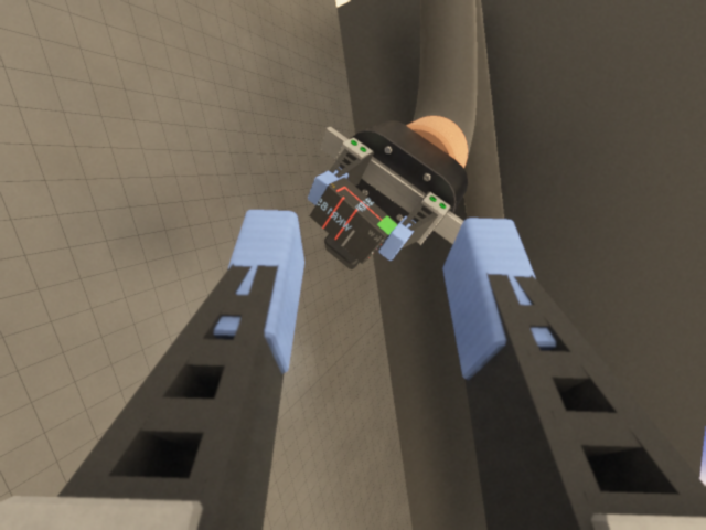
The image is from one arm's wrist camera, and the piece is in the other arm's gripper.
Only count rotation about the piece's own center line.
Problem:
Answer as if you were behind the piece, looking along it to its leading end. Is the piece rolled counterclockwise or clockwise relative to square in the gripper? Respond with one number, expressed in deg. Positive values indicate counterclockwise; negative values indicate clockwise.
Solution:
6
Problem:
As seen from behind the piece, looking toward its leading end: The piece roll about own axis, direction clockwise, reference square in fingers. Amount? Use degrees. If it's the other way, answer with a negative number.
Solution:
-6
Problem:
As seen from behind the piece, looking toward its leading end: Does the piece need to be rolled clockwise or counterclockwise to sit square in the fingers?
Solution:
clockwise
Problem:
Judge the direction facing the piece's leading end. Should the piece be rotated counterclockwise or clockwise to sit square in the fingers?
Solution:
counterclockwise
